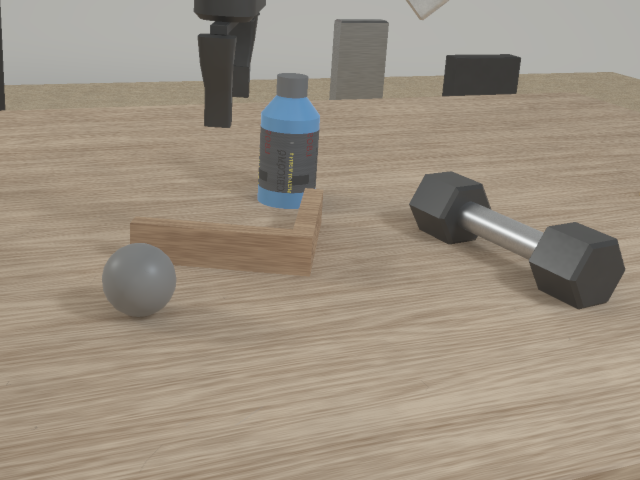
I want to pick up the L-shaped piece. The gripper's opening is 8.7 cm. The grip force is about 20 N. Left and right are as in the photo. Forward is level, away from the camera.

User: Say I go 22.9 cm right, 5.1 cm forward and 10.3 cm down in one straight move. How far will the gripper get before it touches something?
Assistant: About 23.4 cm
